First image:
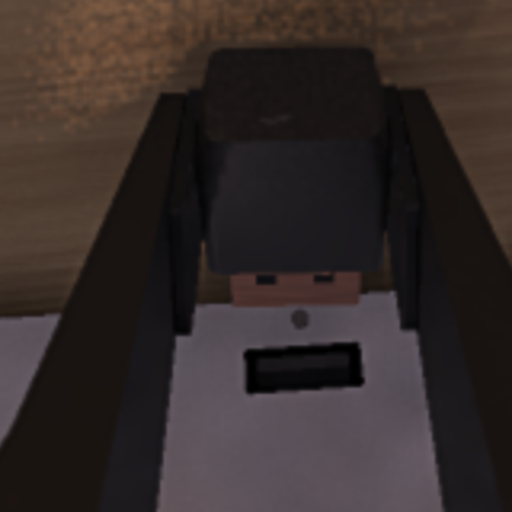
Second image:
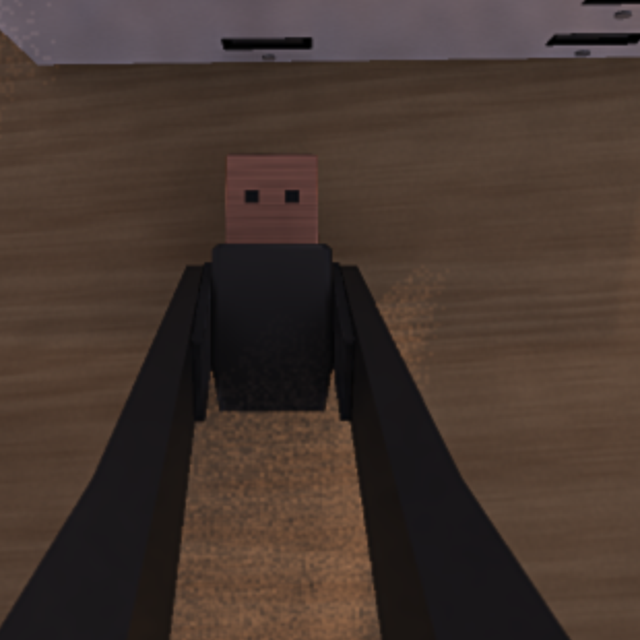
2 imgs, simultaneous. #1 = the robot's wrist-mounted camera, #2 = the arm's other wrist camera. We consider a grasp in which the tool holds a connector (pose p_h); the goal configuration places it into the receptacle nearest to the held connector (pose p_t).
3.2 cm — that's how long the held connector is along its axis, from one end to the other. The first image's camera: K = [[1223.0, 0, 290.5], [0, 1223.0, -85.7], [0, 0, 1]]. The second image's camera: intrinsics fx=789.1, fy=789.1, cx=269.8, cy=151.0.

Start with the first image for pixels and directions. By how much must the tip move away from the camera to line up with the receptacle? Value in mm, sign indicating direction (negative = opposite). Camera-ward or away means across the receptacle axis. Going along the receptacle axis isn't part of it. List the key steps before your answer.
The first image: tip at (295, 284), receptacle at (303, 367)
The second image: tip at (271, 157), receptacle at (267, 44)
Let g be the gap along the axis, d the offset away from the first image's camera, and s the offset to the right in the first image
s ≈ -0.7 mm
In the first image it looks 7.4 mm out along the axis: 0.38 g + 0.93 d + 0.01 s = 7.4
In the second image it looks 15.1 mm out along the axis: 0.94 g + 0.33 d = 15.1
Solving: g = 15.5 mm, d = 1.6 mm
Final answer: -1.6
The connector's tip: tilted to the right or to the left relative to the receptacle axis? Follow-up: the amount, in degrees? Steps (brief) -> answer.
Tip at (295, 284)
30 mm back along its center line: (292, 108)
If it were straight, that would be at (292, 110)
The difference has a component of 0.4 px to the left
At about 12.87 px/mm, that's 0.4 / 12.87 = 0.0 mm
Its back end leans asin(0.0 / 30) = 0° that way
Final answer: 0 deg
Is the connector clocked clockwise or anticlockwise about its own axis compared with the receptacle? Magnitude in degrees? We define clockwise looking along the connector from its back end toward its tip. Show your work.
Across its tip, its midline runs from (233, 286) to (358, 283)
Matched to the receptacle, that would run from (233, 289) to (358, 280)
So it's rolled about 3° clockwise
Final answer: 3 deg clockwise
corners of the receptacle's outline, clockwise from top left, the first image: (243, 349), (359, 341), (364, 386), (245, 395)
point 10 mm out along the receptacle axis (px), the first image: (303, 326)
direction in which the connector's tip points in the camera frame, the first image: [0.01, 0.68, 0.73]
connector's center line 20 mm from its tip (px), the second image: (271, 309)
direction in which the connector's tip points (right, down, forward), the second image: [0.00, -0.98, 0.20]
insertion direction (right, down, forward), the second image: [0.00, -0.98, 0.20]
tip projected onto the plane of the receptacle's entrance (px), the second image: (271, 48)
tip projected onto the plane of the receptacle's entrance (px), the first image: (296, 350)
